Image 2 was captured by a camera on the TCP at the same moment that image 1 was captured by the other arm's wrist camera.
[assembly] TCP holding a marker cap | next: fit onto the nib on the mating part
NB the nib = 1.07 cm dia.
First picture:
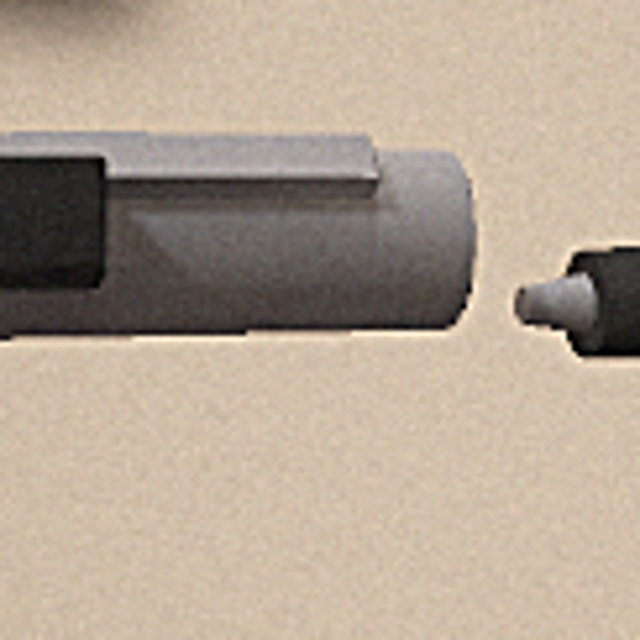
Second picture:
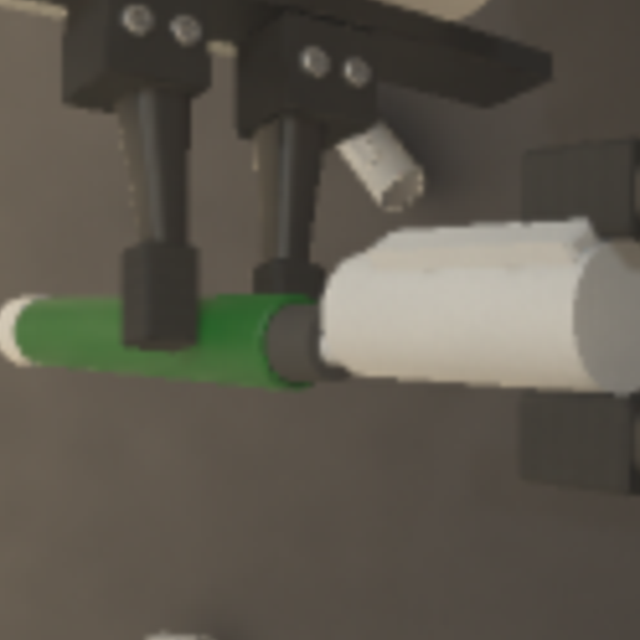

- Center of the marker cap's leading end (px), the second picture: [370, 314]
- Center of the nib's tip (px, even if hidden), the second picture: [364, 345]
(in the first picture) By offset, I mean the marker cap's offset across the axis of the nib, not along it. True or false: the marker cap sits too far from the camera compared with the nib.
False
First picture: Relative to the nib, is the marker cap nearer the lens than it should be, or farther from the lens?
Nearer
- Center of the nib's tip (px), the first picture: [521, 305]
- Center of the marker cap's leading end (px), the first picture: [447, 239]
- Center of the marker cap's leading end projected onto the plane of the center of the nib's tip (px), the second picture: [331, 313]
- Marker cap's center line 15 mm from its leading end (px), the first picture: [266, 240]
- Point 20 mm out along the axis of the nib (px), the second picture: [472, 350]
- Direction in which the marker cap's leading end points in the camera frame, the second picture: [-0.53, -0.02, 0.85]
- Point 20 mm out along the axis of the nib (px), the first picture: [292, 310]
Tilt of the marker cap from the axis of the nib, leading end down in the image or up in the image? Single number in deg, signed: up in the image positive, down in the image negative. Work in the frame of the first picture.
0
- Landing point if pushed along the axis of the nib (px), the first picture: [535, 239]
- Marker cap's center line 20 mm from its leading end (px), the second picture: [487, 315]
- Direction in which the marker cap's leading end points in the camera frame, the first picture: [0.94, -0.02, 0.33]
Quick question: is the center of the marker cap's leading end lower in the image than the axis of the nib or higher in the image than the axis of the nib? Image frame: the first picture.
Higher
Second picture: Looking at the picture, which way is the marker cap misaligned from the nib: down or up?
Up
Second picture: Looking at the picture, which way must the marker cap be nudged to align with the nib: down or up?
Down
